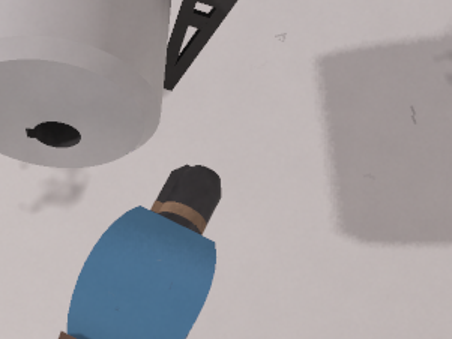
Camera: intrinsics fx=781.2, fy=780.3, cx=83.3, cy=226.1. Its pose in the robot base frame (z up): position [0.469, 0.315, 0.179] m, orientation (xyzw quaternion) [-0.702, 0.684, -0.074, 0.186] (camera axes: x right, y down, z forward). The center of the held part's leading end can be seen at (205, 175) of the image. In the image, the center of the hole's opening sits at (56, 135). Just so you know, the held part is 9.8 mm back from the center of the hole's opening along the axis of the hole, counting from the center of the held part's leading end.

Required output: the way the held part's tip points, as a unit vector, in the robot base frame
[0.90, -0.41, -0.12]

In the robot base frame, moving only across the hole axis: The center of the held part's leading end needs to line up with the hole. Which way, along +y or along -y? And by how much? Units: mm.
+y, 25.6 mm

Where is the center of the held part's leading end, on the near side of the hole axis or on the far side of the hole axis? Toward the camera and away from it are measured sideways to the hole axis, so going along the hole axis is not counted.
near side

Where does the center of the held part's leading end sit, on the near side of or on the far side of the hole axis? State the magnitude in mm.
near side, 8.9 mm

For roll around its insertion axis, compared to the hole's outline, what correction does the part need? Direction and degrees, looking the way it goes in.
Counterclockwise 6°

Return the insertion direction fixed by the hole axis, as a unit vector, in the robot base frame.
[0.99, -0.05, -0.08]

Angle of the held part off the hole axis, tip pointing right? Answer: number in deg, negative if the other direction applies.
21

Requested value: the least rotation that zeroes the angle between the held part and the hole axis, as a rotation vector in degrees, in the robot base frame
[2, -3, 21]

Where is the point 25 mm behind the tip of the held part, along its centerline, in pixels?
(132, 312)

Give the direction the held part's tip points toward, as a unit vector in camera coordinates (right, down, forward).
[0.47, -0.80, 0.37]

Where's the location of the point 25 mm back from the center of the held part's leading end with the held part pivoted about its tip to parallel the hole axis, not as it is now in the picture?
(196, 331)

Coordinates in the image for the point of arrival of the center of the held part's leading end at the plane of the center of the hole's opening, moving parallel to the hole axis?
(209, 121)

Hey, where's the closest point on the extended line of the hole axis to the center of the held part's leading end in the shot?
(48, 185)
